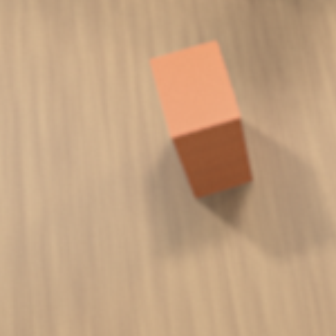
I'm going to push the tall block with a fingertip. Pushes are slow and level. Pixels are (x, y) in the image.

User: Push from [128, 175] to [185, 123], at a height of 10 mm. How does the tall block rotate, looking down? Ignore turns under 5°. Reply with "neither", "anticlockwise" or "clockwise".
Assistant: clockwise
